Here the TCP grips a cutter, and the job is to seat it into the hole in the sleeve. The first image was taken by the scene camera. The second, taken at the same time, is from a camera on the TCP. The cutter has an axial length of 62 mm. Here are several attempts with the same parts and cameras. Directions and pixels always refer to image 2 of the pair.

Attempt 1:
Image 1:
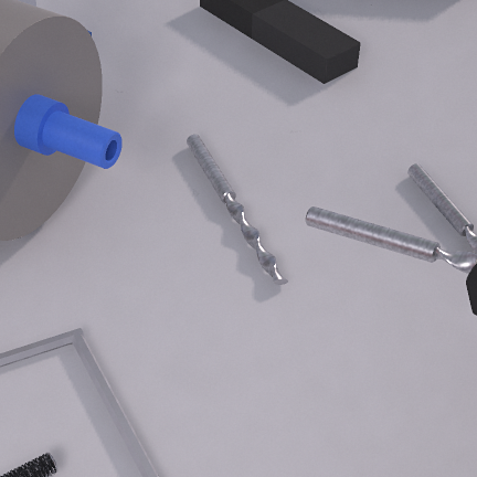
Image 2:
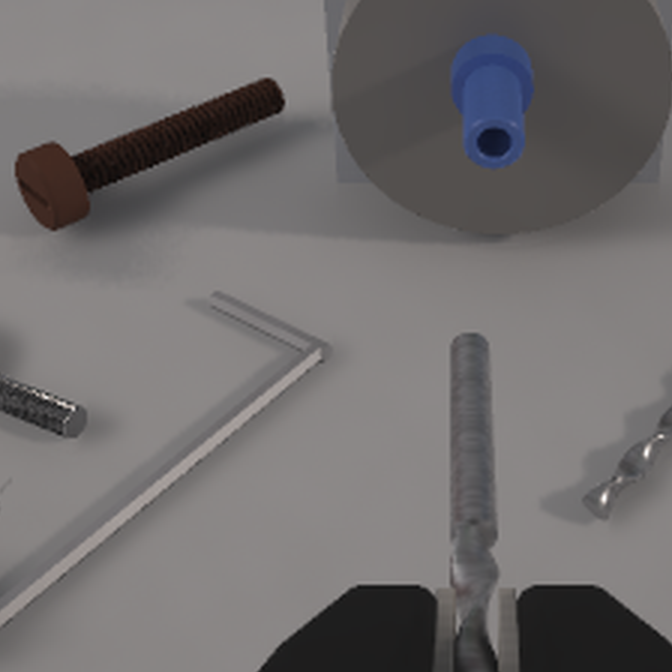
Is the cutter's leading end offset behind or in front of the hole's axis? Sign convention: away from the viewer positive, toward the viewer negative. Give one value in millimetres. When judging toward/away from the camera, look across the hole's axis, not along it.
-5.7

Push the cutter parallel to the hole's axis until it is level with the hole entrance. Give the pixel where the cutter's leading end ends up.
(469, 110)

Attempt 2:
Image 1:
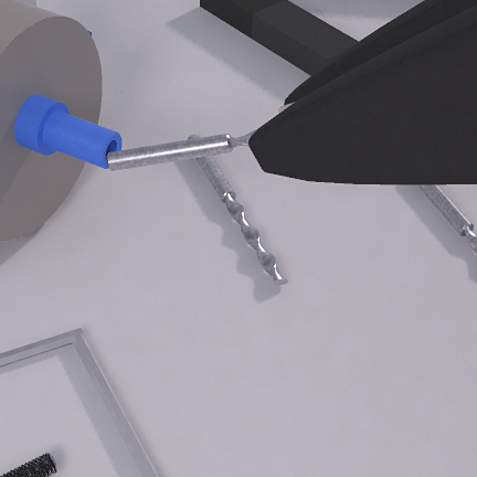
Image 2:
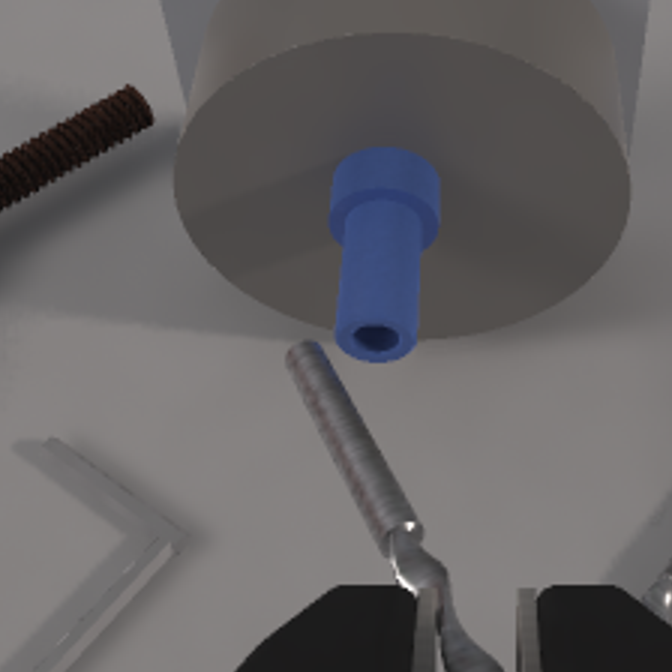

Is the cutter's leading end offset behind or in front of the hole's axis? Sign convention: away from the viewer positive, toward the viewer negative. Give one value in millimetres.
-2.1

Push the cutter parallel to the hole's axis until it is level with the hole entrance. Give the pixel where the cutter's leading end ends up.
(306, 324)

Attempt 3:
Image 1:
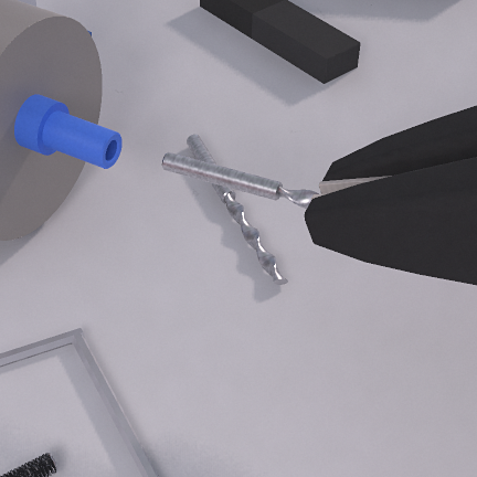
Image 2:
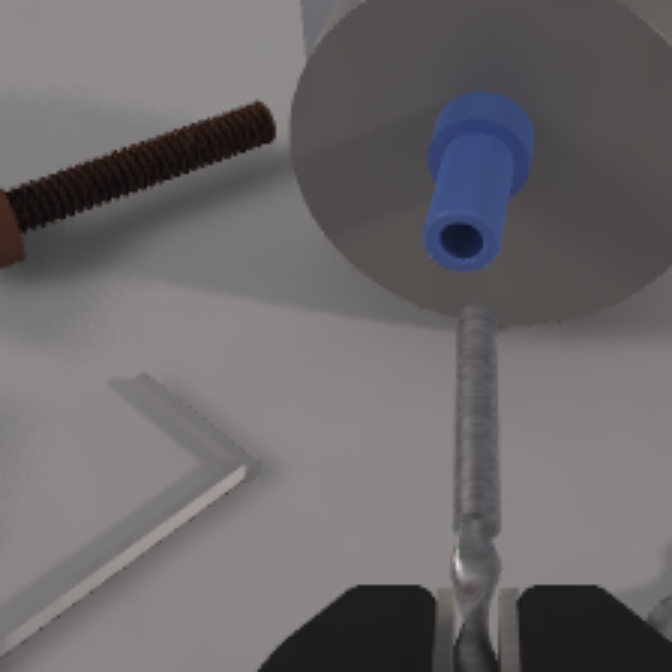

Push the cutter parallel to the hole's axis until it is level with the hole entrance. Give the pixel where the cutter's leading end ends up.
(489, 246)
